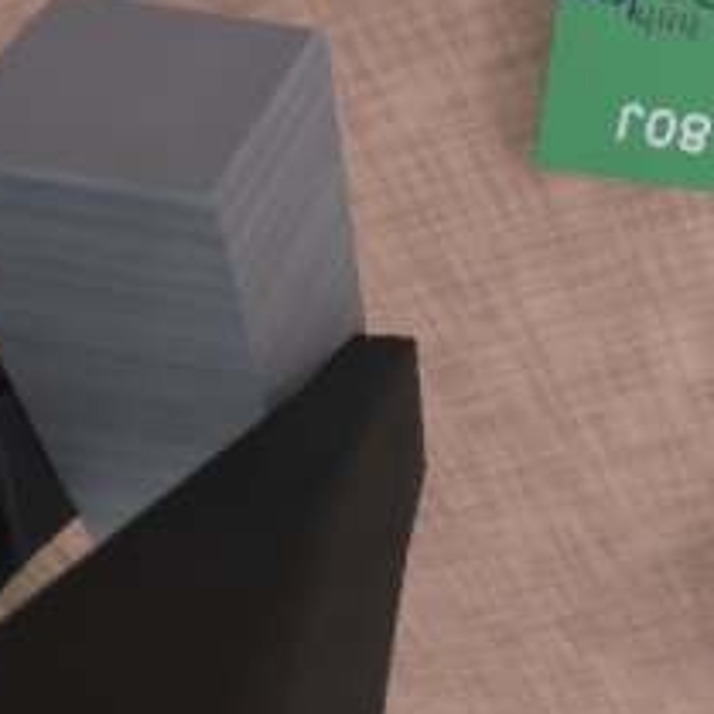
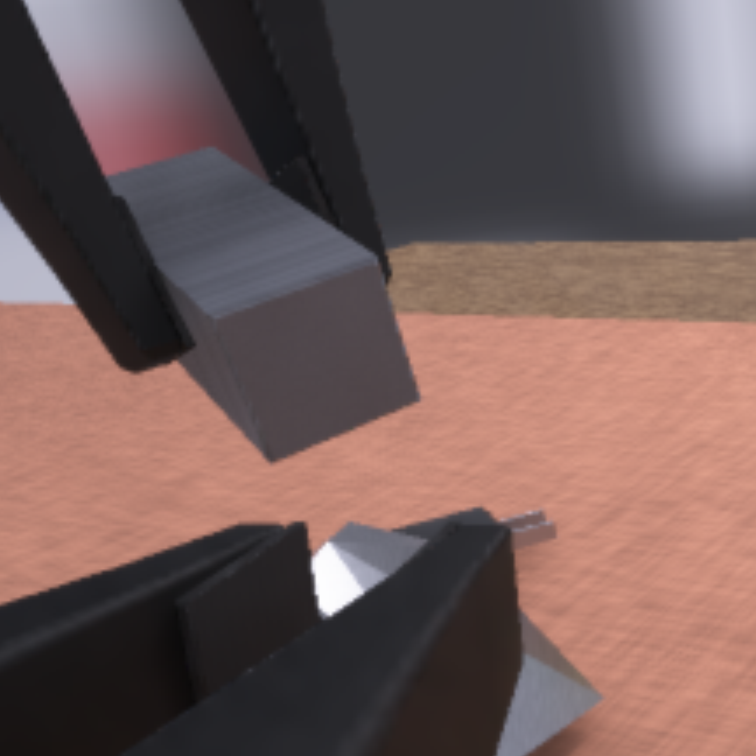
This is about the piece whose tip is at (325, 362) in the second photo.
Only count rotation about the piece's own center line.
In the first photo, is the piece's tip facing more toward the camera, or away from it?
Away
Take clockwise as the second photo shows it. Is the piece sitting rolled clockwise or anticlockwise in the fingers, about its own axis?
Anticlockwise
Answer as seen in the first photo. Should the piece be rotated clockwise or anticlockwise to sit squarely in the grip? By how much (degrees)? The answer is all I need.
Anticlockwise, 6 deg
